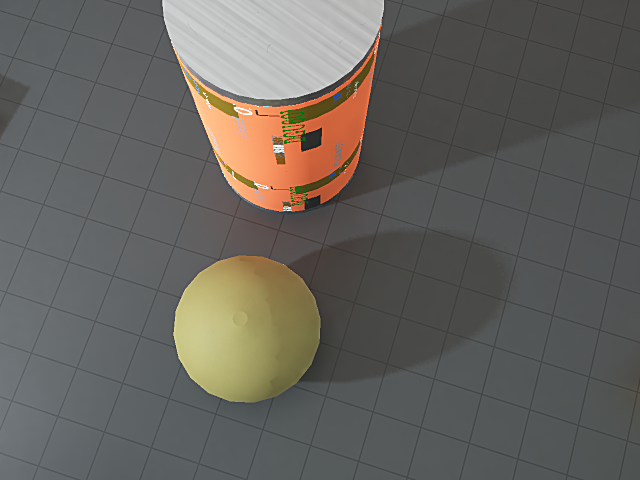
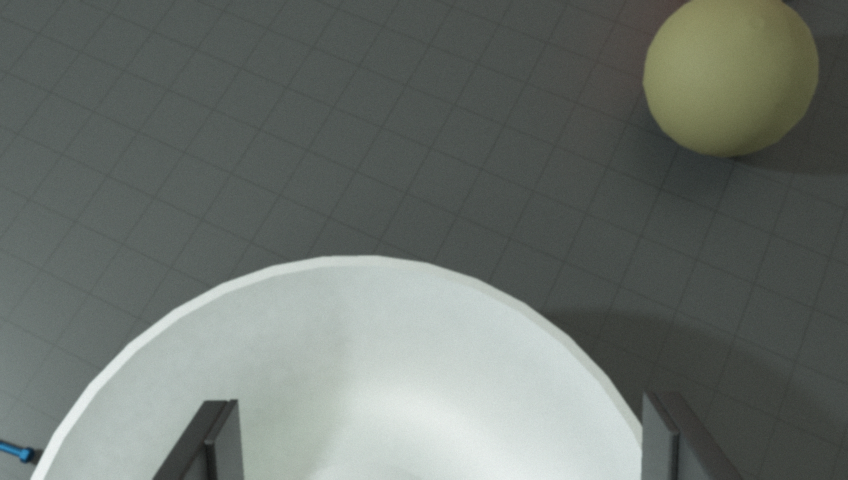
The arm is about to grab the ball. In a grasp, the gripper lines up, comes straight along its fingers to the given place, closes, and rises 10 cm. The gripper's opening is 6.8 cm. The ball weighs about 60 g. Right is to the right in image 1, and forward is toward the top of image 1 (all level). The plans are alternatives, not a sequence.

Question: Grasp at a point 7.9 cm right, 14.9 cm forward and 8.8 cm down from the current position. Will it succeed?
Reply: No

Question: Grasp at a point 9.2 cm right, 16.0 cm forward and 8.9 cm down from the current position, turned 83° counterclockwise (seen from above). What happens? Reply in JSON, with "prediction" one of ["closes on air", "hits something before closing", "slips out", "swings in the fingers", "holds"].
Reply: {"prediction": "slips out"}

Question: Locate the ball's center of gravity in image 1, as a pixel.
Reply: (247, 327)

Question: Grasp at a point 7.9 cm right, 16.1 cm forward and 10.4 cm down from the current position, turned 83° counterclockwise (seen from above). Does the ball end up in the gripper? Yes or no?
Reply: Yes

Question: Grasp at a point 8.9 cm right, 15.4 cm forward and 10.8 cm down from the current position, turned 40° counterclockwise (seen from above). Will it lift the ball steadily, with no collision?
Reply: Yes

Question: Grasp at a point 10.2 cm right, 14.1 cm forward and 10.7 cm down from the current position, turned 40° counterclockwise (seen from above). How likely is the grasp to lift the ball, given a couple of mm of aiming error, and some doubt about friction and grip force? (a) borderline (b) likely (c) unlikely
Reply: c

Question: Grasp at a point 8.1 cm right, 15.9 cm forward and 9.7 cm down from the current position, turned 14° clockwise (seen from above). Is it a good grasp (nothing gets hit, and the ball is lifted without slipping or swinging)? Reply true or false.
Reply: true

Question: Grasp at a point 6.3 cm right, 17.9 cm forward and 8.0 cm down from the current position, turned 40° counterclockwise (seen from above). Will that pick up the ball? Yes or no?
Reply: No

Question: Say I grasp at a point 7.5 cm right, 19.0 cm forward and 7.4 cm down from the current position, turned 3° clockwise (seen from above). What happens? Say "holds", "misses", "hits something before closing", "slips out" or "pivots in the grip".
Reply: misses
